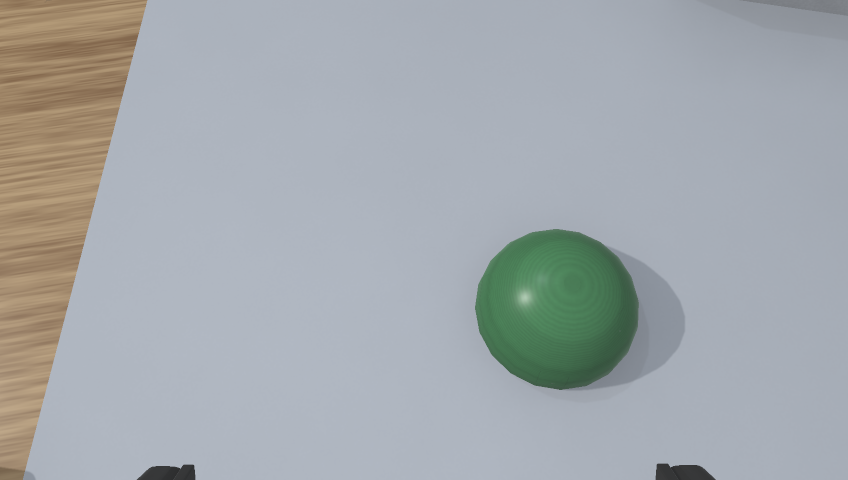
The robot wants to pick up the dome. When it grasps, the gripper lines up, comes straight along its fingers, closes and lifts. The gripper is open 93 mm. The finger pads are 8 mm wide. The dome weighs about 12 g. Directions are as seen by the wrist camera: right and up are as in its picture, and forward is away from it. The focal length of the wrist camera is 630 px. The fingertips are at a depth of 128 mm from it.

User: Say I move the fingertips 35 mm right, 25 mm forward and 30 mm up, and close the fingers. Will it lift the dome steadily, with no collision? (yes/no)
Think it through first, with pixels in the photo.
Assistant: Open fingertips: (376, 315) and (759, 314)
Their height above the table: 14 mm
Way in: clear.
The fingers overlap it by 6 mm from their tips.
They meet a corner or a slope.
That's too steep for friction to hold.
Answer: no
